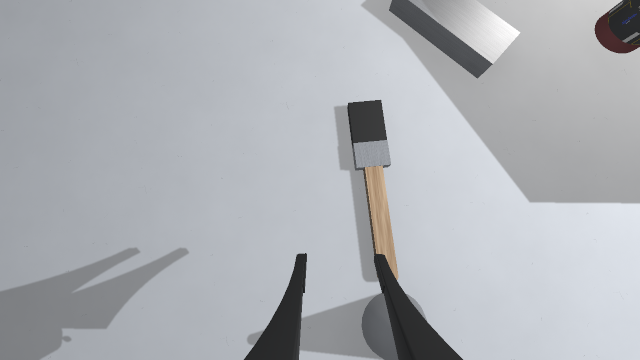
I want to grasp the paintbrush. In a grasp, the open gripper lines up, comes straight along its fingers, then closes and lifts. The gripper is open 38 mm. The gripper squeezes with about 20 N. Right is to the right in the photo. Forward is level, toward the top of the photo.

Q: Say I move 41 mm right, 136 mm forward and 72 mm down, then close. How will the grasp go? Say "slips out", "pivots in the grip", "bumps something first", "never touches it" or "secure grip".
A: never touches it

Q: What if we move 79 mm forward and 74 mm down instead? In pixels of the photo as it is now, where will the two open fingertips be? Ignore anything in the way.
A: (311, 155) and (354, 156)

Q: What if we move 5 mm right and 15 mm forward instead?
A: (316, 229) and (382, 230)
